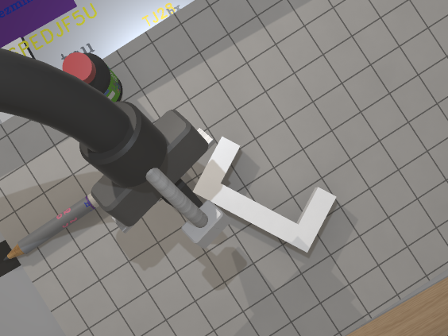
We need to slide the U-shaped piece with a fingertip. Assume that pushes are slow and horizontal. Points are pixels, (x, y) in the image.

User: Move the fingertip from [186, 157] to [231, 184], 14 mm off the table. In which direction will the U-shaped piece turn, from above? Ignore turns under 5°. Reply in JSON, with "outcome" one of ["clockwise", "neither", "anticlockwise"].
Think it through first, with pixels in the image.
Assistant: In the image, it goes mostly right.
The center of mass is at [259, 202].
The push's line passes through the center of mass.
Pushing right, through the center of mass, slides it with almost no turn.
Answer: {"outcome": "neither"}
